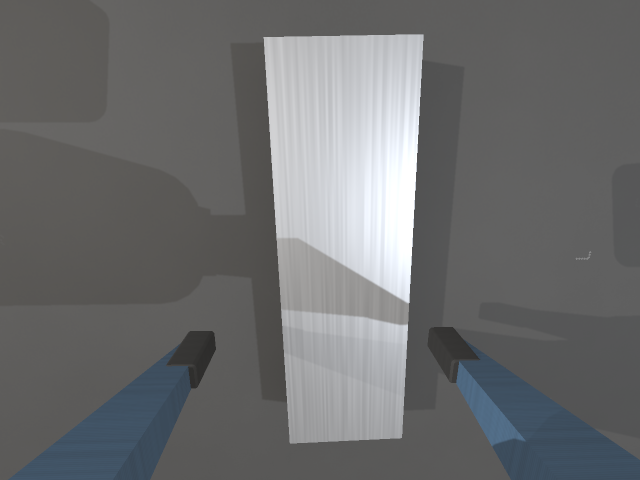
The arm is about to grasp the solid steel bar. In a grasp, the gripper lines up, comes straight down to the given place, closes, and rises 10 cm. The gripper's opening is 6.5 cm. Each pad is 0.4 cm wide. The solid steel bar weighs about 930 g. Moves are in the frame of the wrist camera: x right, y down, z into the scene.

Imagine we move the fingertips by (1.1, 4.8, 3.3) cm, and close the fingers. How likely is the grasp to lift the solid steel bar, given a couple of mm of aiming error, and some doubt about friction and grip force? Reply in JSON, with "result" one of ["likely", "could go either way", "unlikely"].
{"result": "unlikely"}

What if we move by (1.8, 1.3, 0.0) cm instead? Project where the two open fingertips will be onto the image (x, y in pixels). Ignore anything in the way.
(275, 383) and (485, 378)

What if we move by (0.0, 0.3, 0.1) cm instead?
(216, 349) and (426, 345)

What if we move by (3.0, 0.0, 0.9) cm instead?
(315, 331) and (507, 328)

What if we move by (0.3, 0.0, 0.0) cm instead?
(225, 341) and (437, 337)

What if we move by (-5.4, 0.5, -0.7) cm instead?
(13, 366) and (247, 362)
